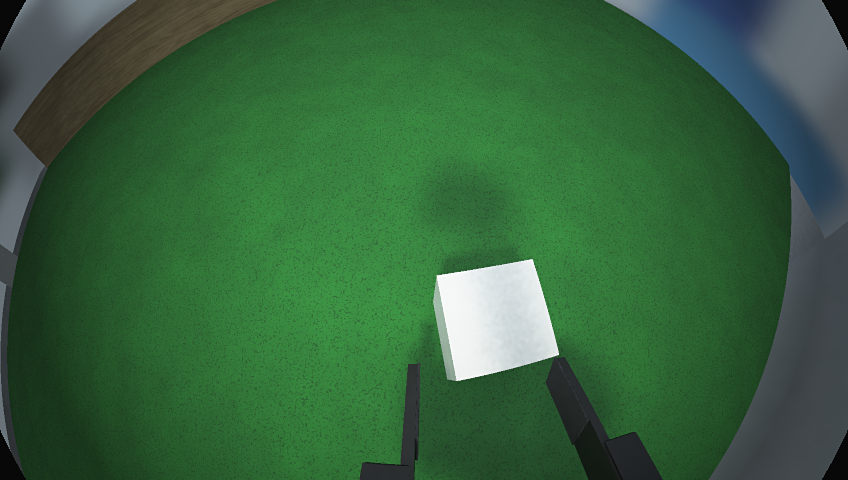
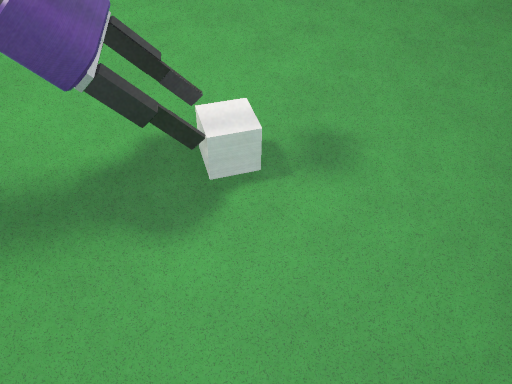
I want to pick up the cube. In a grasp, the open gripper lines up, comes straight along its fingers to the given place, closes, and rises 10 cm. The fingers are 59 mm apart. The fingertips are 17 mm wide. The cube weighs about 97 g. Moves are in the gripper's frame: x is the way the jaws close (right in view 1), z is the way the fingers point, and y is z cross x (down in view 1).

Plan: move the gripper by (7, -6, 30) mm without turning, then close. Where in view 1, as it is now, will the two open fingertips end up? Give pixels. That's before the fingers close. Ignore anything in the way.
(435, 326) and (545, 323)

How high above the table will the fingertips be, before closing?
26 mm

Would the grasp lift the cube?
Yes
